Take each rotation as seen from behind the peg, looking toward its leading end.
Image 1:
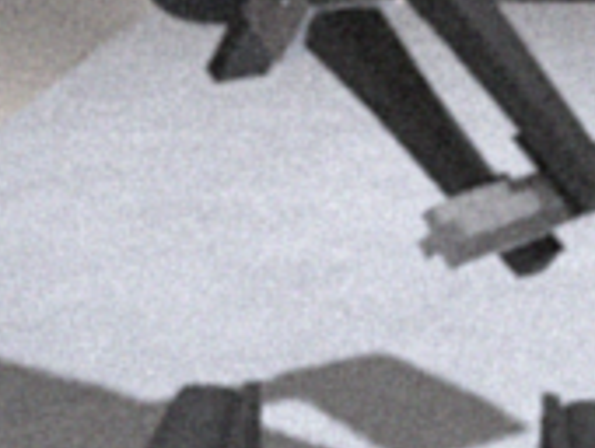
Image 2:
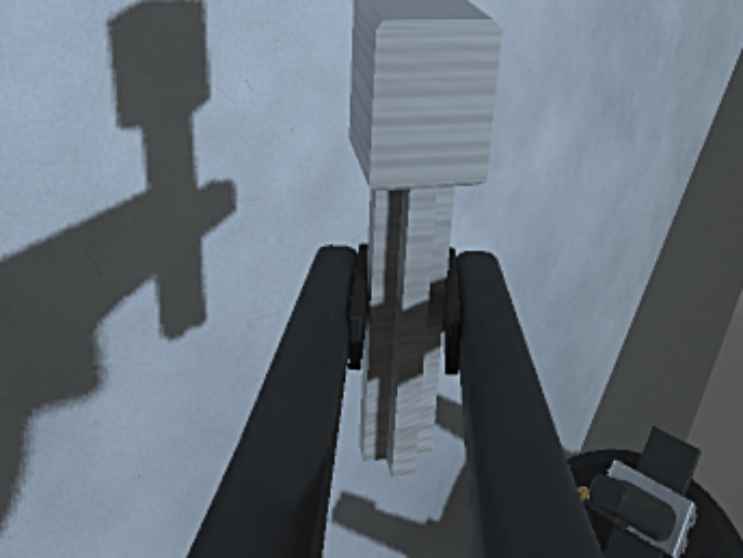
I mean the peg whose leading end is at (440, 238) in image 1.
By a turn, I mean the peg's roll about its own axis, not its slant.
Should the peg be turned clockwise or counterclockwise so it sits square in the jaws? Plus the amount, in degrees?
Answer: clockwise, 15°

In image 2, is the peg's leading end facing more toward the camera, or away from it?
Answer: away

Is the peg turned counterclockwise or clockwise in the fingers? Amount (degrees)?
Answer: counterclockwise, 15°
